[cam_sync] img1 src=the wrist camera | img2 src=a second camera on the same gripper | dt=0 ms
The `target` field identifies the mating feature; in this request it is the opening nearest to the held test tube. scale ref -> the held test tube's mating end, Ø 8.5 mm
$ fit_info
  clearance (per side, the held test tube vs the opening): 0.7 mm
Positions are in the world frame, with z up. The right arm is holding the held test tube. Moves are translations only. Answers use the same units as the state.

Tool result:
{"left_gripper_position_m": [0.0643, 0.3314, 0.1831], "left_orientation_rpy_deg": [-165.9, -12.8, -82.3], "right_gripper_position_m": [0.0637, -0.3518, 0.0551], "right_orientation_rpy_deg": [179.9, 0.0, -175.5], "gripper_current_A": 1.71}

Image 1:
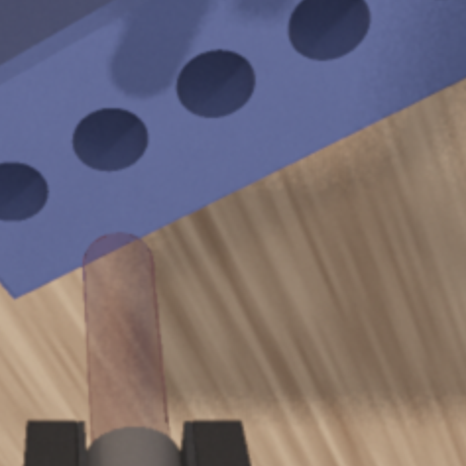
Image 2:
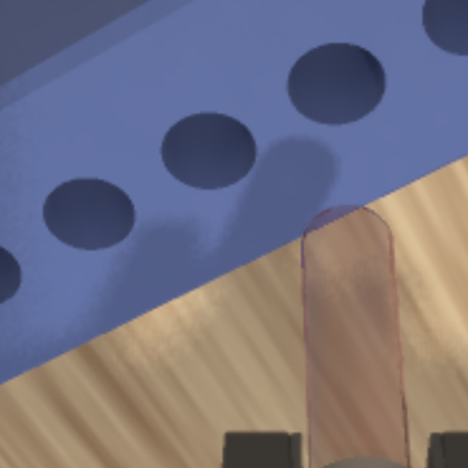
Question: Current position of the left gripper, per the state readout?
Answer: [0.0643, 0.3314, 0.1831]
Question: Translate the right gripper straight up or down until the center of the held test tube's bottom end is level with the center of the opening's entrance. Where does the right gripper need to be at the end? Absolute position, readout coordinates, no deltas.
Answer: [0.0637, -0.3518, 0.0319]
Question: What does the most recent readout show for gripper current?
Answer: 1.71 A
